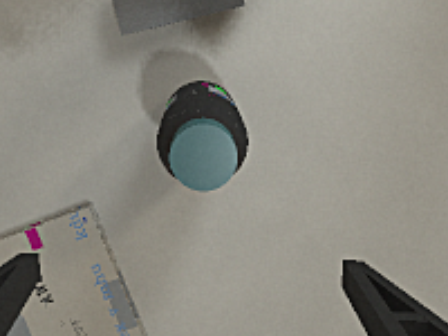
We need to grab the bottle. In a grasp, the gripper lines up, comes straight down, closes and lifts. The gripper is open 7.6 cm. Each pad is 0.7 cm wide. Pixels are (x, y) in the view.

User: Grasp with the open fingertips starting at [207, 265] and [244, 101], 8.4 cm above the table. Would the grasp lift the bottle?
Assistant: No.
